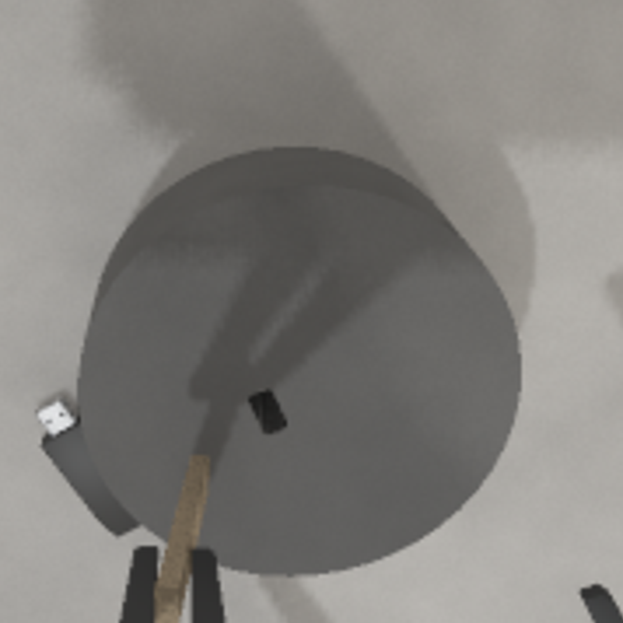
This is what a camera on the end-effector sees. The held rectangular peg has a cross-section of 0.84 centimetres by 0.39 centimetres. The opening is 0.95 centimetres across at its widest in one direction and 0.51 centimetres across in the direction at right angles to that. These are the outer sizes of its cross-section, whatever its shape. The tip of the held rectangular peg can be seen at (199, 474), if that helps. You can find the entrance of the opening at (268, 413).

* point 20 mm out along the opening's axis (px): (276, 465)
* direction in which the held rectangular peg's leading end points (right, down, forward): [0.20, -0.37, 0.91]
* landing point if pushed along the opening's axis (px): (199, 468)
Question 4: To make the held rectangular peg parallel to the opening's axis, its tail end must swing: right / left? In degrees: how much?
right, 6 deg
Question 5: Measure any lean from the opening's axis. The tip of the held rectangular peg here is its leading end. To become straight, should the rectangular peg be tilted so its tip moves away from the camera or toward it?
It should be tilted so its tip moves toward the camera.
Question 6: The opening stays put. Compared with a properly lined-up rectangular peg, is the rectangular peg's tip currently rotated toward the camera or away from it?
The tip is rotated 5° away from the camera.
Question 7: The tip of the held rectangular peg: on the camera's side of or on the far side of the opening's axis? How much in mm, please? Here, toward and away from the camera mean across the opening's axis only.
far side, 11.7 mm
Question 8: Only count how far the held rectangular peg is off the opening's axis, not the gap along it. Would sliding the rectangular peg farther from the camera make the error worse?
Yes
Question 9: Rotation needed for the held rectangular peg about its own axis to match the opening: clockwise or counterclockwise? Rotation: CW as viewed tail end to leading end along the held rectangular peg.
counterclockwise
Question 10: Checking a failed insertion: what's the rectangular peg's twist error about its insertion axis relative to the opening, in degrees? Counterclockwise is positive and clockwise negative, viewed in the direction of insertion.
-25°
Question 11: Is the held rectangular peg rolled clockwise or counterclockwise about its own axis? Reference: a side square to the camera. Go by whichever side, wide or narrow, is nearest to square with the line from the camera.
counterclockwise
